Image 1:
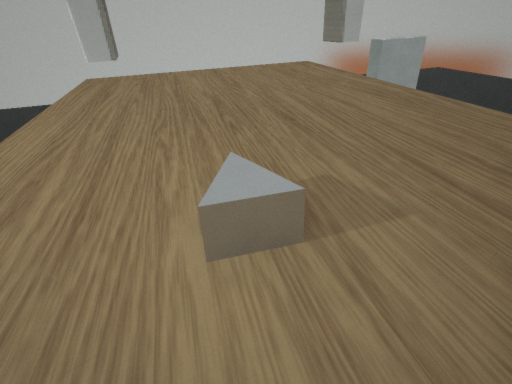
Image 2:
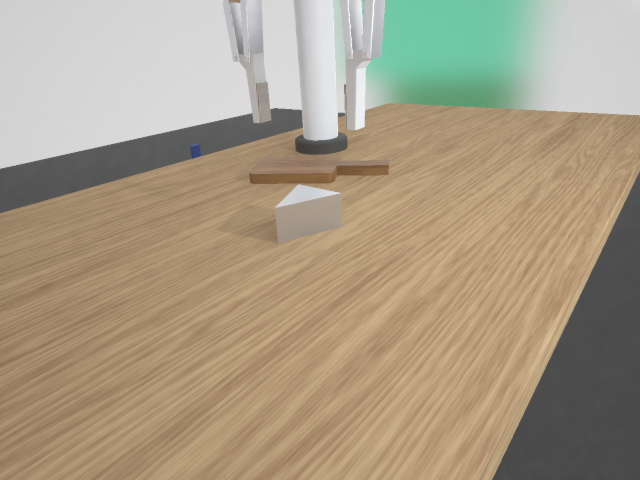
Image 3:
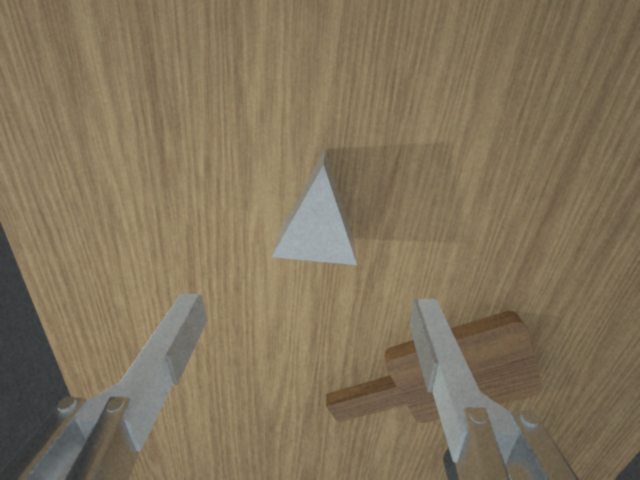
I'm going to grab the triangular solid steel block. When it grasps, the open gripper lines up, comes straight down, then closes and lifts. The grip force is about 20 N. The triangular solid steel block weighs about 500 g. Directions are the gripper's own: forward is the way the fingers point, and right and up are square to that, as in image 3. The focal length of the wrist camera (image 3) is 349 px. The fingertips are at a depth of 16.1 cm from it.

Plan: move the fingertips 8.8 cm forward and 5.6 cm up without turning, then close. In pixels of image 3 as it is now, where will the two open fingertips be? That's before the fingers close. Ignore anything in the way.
(237, 142) and (393, 143)

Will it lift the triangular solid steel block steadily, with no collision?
No.
